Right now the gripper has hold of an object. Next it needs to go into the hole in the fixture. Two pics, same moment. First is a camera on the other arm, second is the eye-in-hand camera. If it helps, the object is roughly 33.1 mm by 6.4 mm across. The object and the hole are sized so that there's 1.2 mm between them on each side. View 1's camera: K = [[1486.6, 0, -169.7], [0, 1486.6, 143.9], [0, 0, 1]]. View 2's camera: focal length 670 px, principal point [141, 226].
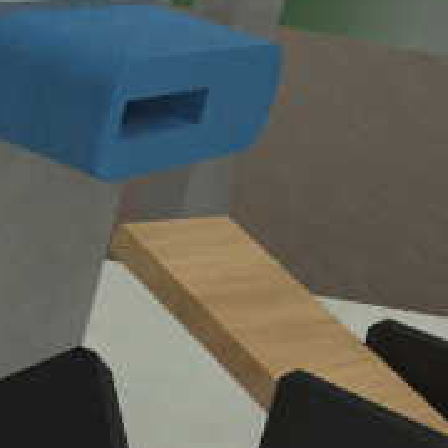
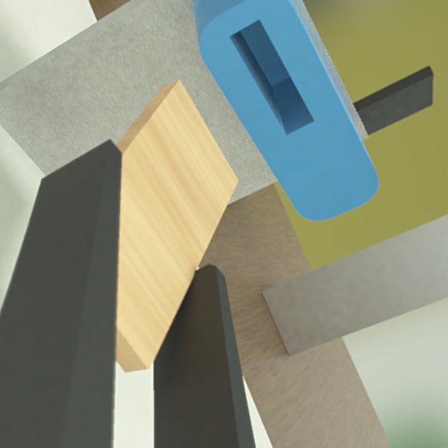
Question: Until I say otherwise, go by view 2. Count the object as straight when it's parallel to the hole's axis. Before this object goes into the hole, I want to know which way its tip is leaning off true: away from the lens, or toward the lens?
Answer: Away from the lens
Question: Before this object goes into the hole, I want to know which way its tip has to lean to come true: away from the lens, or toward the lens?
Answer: Toward the lens
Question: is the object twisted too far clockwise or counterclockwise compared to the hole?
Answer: counterclockwise
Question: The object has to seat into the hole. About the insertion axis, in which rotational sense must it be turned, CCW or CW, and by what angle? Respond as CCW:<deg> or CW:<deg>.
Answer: CW:2
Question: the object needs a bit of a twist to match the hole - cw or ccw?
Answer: cw
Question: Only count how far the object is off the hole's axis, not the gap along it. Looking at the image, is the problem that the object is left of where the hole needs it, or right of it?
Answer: It's left of it.
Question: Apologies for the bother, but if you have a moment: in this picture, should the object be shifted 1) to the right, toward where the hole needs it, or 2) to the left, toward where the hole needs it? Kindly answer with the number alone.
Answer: 1
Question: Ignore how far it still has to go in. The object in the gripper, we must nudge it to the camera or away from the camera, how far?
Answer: To the camera, 7 mm.
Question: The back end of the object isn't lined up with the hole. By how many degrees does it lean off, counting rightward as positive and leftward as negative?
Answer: -19°
